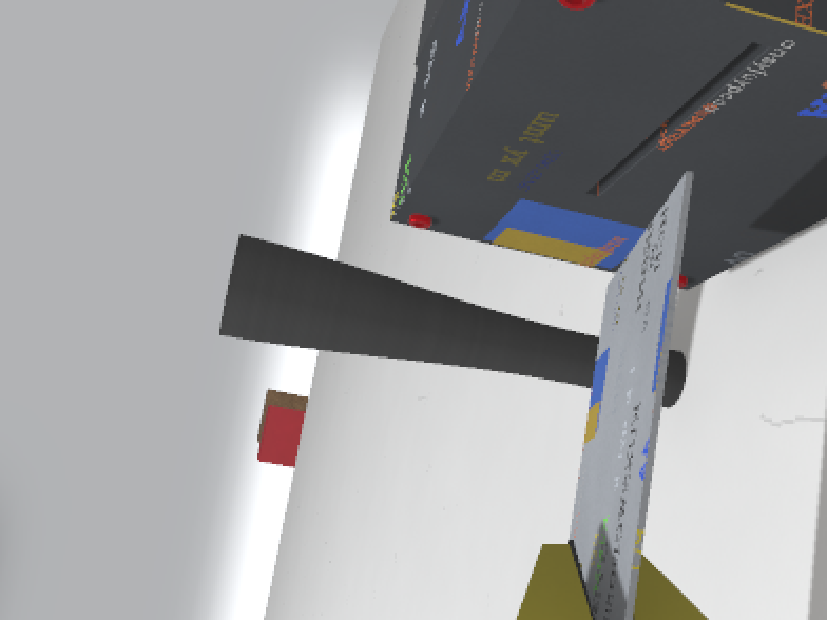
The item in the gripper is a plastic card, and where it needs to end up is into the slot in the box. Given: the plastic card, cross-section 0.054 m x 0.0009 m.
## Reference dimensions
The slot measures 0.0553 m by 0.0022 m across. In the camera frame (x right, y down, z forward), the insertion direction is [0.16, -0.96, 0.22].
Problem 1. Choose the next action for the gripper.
Turn the plastic card 13° clockwise, as seen from its back end. Shift the plastic card 1.0 mm right and 2.6 mm toward the camera. Then guide it straight in.

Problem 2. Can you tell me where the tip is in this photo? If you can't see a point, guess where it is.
(643, 237)

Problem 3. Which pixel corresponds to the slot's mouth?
(661, 133)

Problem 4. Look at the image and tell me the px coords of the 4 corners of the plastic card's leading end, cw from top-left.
(683, 173), (690, 175), (613, 283), (608, 282)

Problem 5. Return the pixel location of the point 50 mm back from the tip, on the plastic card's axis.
(595, 565)

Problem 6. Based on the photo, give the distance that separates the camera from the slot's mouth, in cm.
15.9 cm

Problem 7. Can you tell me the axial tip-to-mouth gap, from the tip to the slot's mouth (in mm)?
16.3 mm

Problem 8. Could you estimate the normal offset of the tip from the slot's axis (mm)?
2.8 mm
